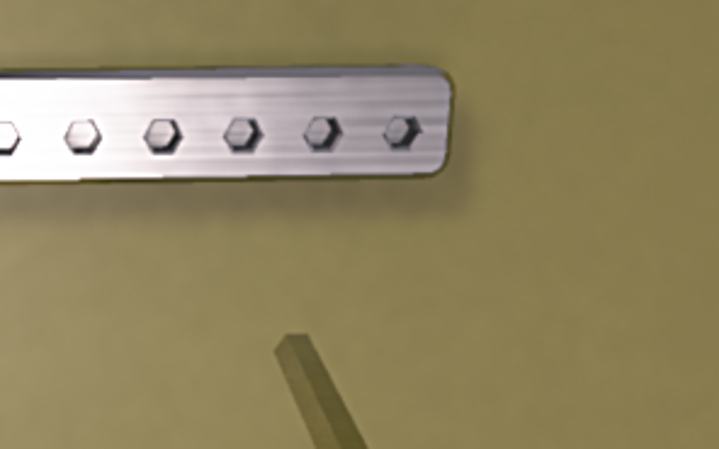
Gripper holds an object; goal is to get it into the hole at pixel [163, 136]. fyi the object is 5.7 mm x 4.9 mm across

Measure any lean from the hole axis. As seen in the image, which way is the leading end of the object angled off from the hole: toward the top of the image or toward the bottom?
top
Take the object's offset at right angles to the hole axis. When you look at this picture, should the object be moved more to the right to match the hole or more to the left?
left
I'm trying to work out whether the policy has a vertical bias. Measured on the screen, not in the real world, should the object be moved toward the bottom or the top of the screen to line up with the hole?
Top
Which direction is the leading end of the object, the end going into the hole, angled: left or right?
right
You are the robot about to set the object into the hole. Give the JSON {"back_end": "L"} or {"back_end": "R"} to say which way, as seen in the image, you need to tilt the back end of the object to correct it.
{"back_end": "R"}
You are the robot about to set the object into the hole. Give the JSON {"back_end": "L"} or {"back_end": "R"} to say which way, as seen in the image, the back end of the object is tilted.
{"back_end": "L"}
